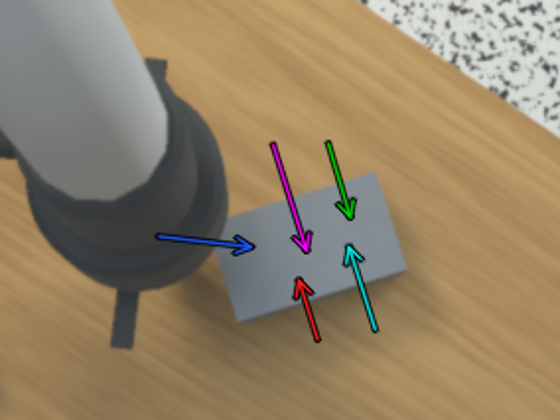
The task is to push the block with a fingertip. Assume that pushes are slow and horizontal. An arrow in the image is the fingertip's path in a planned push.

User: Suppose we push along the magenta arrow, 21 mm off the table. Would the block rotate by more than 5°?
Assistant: No.
